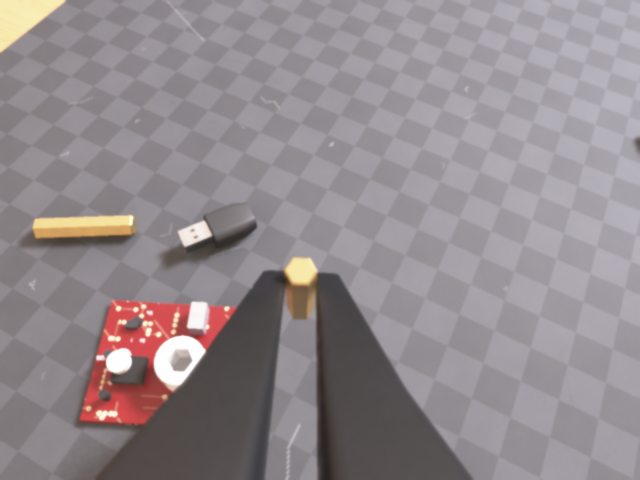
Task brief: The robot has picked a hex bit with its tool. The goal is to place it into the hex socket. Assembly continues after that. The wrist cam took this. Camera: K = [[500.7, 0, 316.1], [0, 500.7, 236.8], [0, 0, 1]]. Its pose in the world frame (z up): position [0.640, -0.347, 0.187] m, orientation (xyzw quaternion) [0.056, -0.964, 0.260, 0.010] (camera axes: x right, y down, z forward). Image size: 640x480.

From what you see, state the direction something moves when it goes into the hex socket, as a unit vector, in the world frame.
[0.00, 0.00, -1.00]

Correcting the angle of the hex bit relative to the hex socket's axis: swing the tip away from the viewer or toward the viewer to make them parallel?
toward

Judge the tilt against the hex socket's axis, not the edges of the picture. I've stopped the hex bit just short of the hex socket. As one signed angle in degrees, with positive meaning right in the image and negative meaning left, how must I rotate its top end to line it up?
3.0°

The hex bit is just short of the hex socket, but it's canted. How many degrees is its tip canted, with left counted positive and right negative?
-3.0°

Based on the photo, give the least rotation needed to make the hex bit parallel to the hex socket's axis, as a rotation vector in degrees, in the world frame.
[7, 0, 0]

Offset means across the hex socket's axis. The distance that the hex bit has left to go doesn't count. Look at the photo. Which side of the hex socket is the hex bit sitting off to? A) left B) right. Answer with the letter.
B

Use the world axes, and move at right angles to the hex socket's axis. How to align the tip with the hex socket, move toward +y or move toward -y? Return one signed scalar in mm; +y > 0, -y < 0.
+18.9

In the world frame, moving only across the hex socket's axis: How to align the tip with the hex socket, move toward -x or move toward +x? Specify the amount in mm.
+x, 39.4 mm

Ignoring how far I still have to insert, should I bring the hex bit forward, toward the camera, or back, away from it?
I should bring it forward.

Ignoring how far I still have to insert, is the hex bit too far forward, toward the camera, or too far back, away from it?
It's too far back.
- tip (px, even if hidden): (300, 308)
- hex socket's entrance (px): (179, 360)
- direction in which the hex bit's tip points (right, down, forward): [-0.03, 0.39, 0.92]
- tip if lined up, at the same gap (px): (172, 349)
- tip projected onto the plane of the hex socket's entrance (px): (299, 321)
